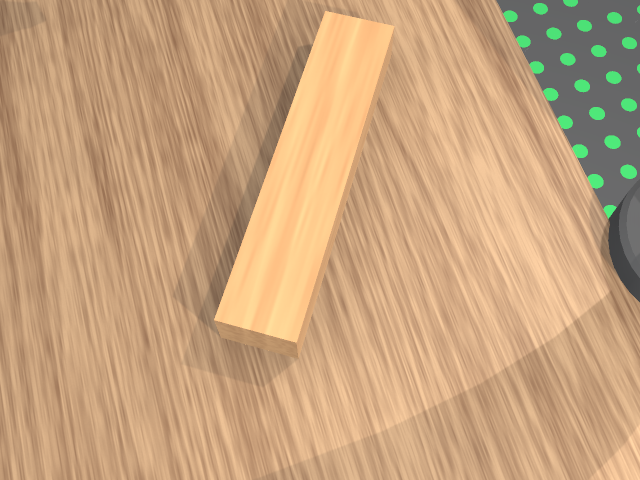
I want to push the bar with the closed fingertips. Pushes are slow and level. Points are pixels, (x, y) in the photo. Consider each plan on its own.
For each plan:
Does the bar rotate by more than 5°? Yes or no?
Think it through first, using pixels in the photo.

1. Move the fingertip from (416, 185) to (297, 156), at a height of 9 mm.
Center of mass: (312, 172)
Looking along the push, its line passes 10 mm right of the center of mass.
Pushing on the right turns it counterclockwise.
Answer: Yes

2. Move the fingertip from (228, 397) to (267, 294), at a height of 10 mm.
Center of mass: (312, 172)
The line of the push goes through the center of mass.
That leaves almost no lever to turn it.
Answer: No

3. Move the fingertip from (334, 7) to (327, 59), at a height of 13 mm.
Center of mass: (312, 172)
The line of the push goes through the center of mass.
That leaves almost no lever to turn it.
Answer: No
